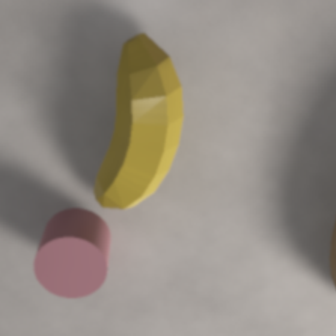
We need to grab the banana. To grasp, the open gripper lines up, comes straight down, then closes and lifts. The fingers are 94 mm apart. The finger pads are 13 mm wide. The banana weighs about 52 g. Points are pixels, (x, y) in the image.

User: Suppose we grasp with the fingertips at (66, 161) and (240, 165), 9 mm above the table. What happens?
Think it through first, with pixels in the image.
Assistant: Way in: clear.
The fingers overlap it by 20 mm from their tips.
Width at the pads: 35 mm
Once gripped, the pads press on it about 5° from head-on.
Weight: about 52 g
Center of mass: (140, 135), 17 mm horizontally from the middle of where it's gripped
The pads can hold that.
Answer: It's held firmly, and lifts cleanly.
